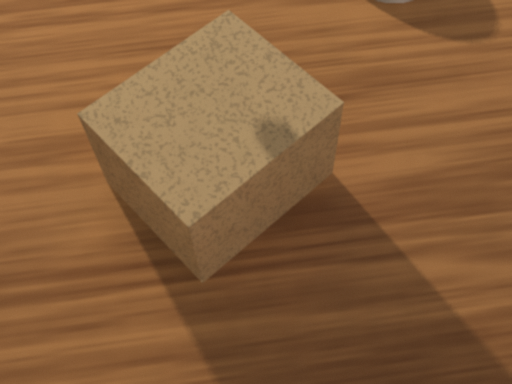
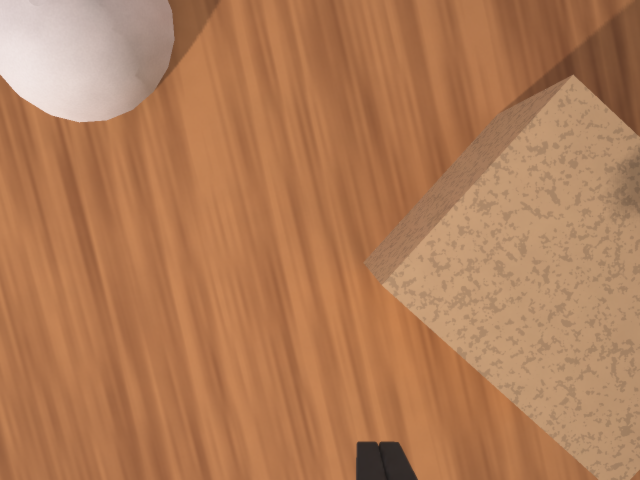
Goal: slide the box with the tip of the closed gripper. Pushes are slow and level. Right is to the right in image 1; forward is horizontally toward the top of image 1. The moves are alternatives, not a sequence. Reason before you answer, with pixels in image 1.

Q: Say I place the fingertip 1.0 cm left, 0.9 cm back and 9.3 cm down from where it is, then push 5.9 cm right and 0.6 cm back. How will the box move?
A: Center of mass: (215, 145)
Path: (157, 75) to (256, 82)
Looking along the push, its line passes 5.8 cm left of the center of mass.
Pushing on the left turns it clockwise.
Answer: It slides, and turns clockwise by about 25° (seen from above).

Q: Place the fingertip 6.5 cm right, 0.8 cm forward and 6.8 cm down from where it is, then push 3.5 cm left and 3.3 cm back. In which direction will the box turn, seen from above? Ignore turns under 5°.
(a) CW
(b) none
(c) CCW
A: Center of mass: (215, 145)
Path: (285, 21) to (222, 66)
Looking along the push, its line passes 3.3 cm right of the center of mass.
Pushing on the right turns it counterclockwise.
Answer: c

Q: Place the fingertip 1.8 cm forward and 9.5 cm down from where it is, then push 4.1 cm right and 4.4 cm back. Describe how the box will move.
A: Center of mass: (215, 145)
Path: (177, 42) to (243, 99)
Looking along the push, its line passes 4.0 cm left of the center of mass.
Pushing on the left turns it clockwise.
Answer: It slides, and turns clockwise by about 20° (seen from above).
